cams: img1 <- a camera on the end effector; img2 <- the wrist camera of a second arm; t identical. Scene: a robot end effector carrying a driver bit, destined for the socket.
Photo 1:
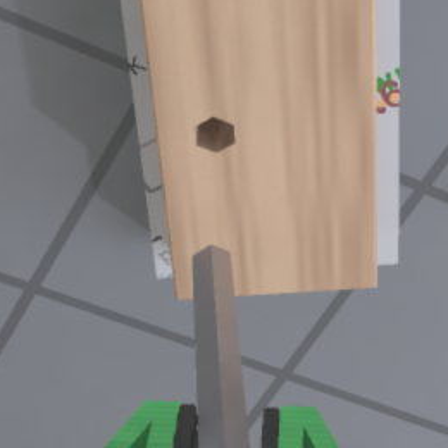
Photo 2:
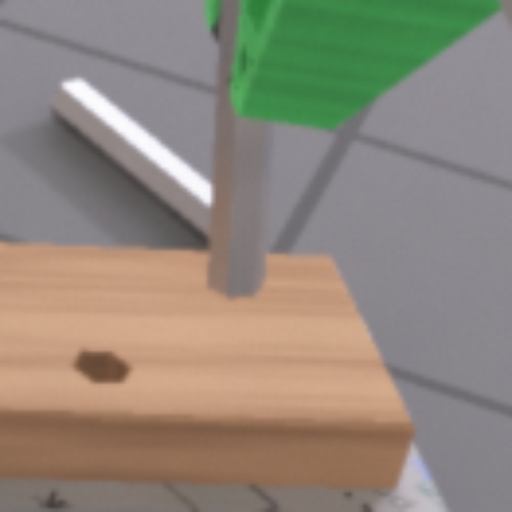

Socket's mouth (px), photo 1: [214, 135]
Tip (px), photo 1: [211, 261]
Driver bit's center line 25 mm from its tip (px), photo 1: [222, 431]
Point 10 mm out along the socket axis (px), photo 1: [209, 189]
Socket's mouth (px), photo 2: [101, 366]
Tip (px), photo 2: [235, 287]
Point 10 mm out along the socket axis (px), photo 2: [121, 285]
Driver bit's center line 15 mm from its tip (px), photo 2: [242, 151]
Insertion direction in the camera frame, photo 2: [-0.12, 0.81, 0.57]
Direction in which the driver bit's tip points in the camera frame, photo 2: [0.03, 0.88, 0.47]
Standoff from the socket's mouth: 10.7 mm
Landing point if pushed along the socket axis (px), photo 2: [212, 373]
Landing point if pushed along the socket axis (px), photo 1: [216, 199]
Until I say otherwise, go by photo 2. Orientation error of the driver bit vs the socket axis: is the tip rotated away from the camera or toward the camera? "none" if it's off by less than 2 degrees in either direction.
Toward
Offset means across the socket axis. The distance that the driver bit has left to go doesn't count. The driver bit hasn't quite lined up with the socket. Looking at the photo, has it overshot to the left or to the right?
It has overshot to the right.
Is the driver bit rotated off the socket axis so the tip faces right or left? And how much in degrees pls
Right, 10.3 degrees
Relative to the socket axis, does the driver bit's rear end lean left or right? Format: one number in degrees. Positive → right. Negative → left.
-10.3
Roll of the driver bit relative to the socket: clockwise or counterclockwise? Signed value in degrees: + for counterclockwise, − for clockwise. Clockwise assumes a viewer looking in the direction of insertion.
-3.3
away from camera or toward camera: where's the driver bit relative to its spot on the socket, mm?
away from camera, 3.7 mm
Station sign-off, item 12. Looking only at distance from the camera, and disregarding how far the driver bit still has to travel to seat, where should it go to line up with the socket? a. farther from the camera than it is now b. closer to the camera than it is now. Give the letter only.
b
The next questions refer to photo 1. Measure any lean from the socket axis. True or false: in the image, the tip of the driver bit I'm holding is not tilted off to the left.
False
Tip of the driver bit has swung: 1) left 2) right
1
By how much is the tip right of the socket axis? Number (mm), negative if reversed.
+1.2
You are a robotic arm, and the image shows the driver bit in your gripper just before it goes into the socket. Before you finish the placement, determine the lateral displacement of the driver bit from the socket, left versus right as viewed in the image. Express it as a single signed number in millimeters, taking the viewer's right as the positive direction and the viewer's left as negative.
+1.2 mm
